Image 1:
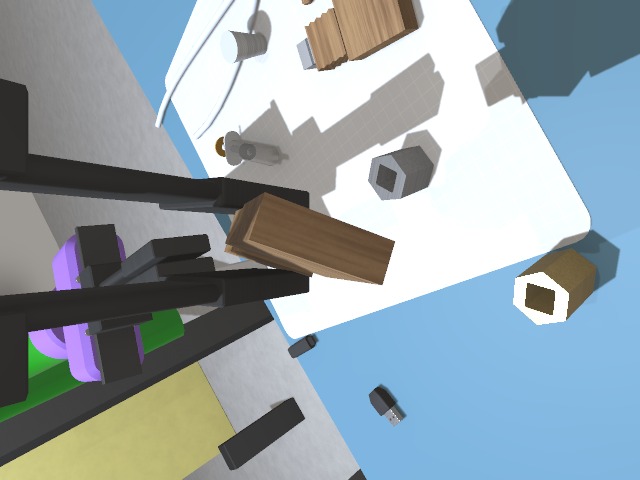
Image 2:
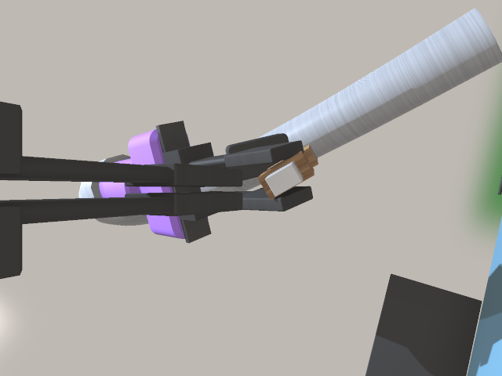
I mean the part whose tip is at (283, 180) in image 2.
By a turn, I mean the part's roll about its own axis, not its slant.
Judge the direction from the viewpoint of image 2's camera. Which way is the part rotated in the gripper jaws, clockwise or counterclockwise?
counterclockwise

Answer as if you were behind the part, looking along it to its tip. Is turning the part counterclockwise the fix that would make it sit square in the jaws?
yes

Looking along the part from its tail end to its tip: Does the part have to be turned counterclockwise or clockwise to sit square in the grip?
counterclockwise
